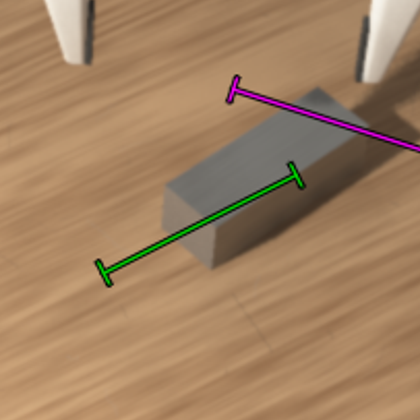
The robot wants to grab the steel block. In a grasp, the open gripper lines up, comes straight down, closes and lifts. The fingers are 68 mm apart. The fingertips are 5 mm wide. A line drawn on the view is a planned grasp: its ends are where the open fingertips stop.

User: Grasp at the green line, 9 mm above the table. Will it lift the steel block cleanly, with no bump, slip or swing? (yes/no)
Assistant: no
